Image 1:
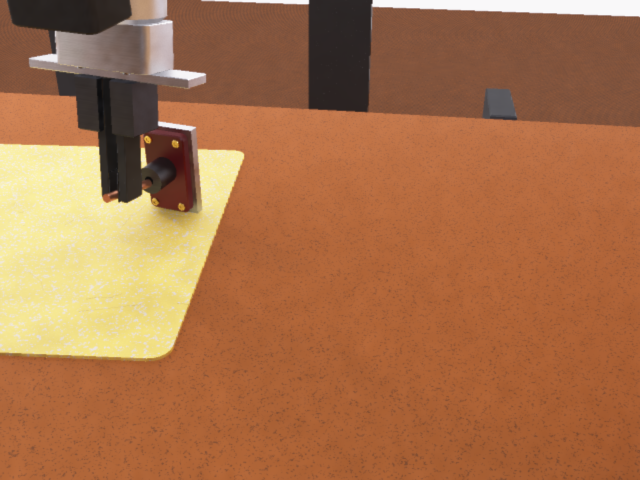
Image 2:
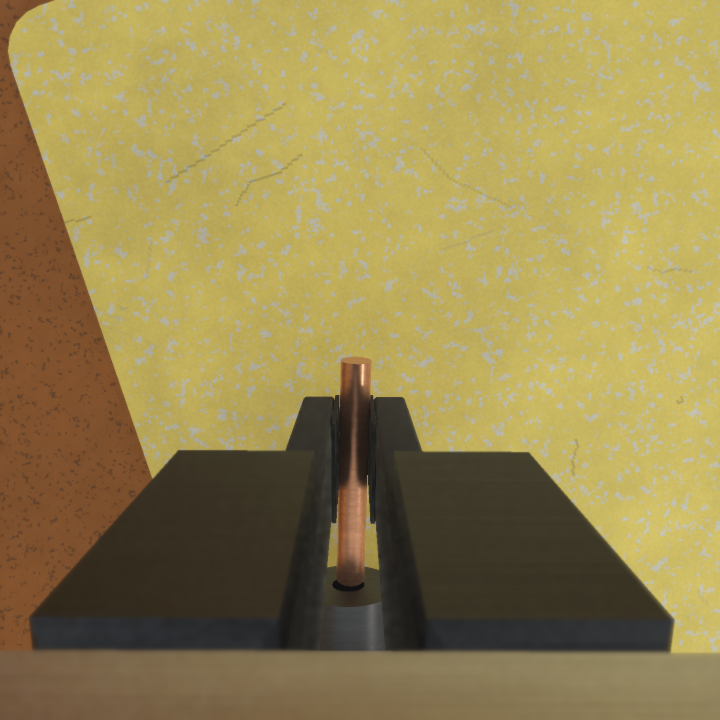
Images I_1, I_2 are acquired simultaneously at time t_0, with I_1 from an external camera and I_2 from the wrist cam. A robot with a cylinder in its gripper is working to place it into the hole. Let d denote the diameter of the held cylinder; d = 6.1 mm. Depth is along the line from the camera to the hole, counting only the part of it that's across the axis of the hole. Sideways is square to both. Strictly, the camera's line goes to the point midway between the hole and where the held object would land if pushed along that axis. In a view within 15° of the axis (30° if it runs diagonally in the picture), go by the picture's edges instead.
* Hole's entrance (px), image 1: (149, 180)
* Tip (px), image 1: (148, 183)
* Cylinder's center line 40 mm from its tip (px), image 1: (114, 195)
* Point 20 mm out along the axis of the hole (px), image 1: (133, 192)
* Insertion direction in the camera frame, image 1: [0.36, -0.46, 0.82]
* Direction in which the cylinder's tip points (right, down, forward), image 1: [0.37, -0.28, 0.89]
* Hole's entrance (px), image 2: (348, 584)
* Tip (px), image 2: (350, 577)
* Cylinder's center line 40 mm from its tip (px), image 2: (355, 402)
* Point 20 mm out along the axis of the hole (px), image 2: (348, 492)
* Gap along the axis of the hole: 0.7 mm
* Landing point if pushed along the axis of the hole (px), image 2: (350, 581)
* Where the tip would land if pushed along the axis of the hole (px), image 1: (148, 182)
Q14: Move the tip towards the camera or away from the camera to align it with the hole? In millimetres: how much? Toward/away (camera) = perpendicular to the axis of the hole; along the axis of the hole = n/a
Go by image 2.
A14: Towards, 1.7 mm
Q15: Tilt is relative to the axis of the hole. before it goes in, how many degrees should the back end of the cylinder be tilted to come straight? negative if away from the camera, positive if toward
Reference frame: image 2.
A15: -11°
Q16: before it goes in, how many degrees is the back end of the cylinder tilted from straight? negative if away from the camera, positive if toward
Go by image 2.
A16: +11°
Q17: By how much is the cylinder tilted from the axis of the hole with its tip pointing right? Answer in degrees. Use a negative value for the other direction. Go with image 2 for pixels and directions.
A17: -1
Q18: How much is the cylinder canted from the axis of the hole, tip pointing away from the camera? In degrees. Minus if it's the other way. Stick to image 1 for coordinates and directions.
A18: 6
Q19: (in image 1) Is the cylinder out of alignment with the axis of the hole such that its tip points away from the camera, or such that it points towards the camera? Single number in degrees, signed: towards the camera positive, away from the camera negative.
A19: -6
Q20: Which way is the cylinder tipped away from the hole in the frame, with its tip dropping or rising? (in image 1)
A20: dropping
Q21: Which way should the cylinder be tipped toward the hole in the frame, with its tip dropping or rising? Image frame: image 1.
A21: rising
